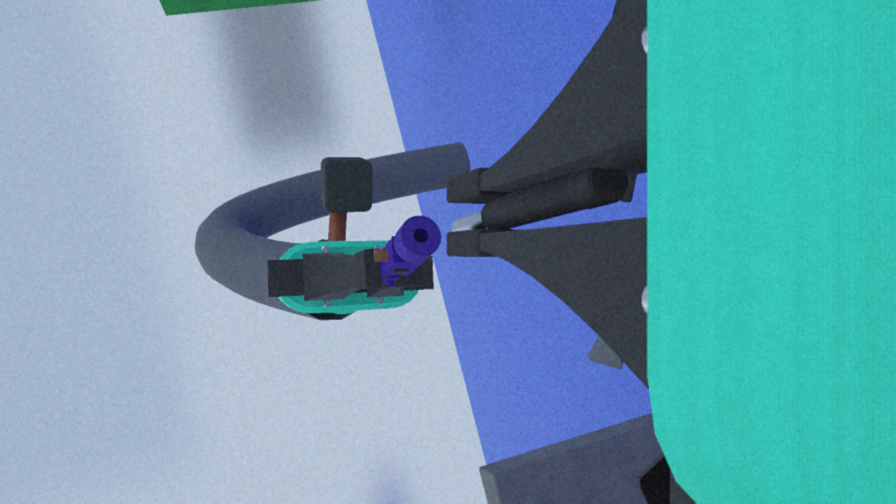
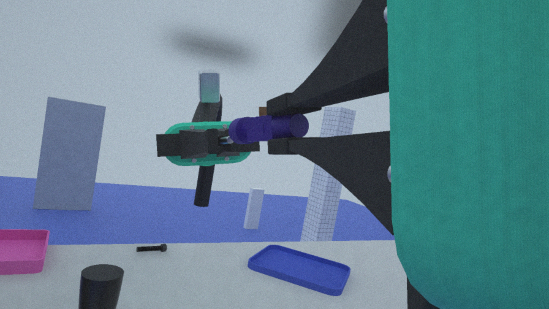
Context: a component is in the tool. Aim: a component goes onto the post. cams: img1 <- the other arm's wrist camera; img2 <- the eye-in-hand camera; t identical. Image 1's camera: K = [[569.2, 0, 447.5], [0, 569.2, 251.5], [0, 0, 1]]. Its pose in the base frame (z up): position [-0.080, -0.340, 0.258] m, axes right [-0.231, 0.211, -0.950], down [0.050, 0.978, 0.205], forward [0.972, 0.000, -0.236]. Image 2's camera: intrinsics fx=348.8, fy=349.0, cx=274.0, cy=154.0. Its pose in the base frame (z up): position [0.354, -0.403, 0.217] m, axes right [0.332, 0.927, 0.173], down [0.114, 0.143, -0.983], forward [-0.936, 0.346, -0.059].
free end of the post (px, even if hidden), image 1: (458, 227)
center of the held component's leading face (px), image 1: (421, 235)
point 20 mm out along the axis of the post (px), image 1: (440, 233)
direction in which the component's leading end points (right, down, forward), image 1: [0.30, -0.25, -0.92]
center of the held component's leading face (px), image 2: (240, 131)
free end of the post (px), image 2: (230, 139)
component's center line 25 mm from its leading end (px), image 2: (258, 129)
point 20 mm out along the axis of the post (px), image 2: (237, 138)
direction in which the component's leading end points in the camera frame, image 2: [-0.51, -0.02, 0.86]
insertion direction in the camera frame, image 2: [-0.35, -0.01, 0.94]
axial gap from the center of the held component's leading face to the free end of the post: 29.6 mm
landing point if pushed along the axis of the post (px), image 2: (229, 133)
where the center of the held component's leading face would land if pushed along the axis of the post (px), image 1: (446, 226)

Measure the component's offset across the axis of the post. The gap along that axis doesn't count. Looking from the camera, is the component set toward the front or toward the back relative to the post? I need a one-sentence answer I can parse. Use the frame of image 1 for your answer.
It is set toward the front.

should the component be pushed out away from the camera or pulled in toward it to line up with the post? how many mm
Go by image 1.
pushed out away from the camera, 4.2 mm

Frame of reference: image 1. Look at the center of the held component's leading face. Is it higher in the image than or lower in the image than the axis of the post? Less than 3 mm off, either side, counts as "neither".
neither

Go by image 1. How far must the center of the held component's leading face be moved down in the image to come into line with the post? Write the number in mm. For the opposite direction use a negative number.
1.6

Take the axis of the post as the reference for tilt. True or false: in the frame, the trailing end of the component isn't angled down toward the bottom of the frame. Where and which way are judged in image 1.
False

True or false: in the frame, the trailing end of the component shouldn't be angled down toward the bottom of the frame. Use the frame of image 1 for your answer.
True

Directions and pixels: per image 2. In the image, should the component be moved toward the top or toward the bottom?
Bottom

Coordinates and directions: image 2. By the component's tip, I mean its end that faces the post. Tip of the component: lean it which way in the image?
Right

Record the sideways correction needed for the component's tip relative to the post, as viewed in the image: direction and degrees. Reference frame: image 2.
Right, 10.5°
